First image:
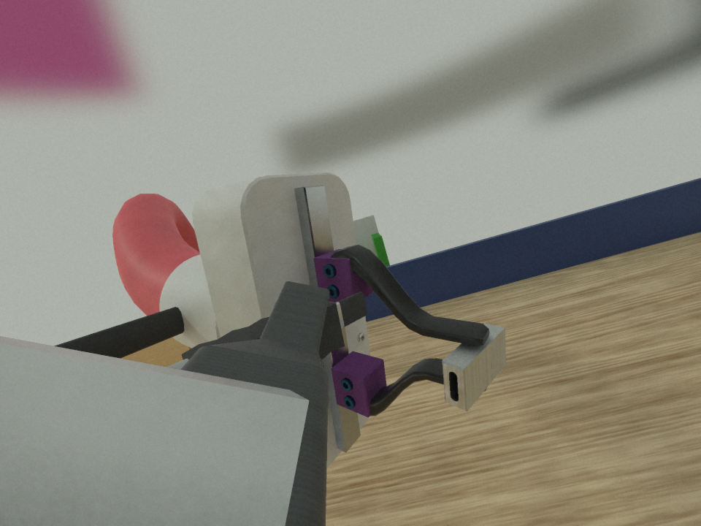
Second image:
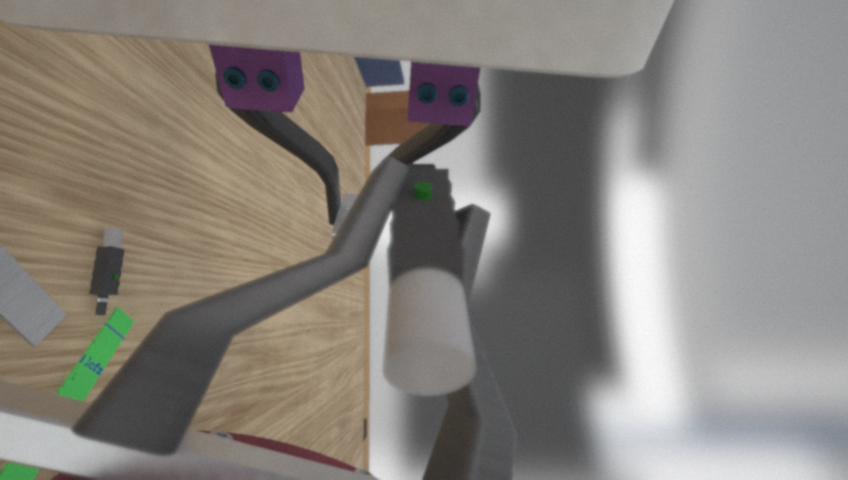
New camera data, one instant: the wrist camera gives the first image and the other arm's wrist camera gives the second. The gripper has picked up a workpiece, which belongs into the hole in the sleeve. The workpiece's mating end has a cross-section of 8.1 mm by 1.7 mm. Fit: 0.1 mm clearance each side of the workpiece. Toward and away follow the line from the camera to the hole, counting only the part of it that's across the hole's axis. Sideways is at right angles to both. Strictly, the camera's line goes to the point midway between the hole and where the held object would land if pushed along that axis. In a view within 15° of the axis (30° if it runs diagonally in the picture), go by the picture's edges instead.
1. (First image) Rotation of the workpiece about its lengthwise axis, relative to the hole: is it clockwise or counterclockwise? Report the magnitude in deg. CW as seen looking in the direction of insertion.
4.6° counterclockwise
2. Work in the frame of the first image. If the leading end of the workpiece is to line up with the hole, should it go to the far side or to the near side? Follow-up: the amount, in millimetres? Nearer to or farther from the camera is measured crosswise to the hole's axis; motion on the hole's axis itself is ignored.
9.0 mm to the near side
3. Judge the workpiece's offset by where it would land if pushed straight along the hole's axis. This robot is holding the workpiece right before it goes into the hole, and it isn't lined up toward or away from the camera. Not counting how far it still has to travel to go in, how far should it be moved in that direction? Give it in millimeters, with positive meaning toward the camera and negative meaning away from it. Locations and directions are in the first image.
+9.0 mm
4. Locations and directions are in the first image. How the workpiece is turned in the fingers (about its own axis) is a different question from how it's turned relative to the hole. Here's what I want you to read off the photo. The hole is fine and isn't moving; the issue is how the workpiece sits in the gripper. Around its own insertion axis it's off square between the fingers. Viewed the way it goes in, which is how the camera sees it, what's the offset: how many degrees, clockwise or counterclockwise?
31.6 degrees counterclockwise
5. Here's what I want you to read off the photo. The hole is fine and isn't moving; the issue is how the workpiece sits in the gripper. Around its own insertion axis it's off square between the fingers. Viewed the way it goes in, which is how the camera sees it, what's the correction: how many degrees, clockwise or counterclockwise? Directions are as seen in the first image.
31.6 degrees clockwise
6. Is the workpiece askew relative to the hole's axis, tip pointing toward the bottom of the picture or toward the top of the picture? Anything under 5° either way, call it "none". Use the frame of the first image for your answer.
none
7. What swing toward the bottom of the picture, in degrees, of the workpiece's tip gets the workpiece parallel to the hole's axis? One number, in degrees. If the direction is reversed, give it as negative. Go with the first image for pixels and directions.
0.0
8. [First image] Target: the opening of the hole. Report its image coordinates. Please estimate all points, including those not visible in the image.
[453, 386]
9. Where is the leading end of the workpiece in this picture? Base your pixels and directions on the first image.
[363, 303]
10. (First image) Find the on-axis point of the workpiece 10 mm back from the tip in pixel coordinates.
[340, 314]
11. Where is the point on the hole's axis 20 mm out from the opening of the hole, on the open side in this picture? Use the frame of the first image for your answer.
[410, 431]
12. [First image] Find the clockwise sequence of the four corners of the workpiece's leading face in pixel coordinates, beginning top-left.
[359, 292], [363, 292], [367, 314], [363, 314]
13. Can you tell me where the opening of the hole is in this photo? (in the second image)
[352, 243]
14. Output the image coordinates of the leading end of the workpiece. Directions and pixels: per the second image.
[420, 166]
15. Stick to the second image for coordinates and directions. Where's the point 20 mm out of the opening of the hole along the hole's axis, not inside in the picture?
[342, 285]
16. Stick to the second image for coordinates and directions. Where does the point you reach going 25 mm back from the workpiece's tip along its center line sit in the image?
[422, 212]
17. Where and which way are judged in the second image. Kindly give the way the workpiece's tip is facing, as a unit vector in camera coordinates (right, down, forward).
[-0.02, -0.56, 0.83]
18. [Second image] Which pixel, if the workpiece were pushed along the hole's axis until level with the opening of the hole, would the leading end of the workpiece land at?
[420, 163]
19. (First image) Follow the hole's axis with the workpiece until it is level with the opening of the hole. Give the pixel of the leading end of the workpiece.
[368, 301]
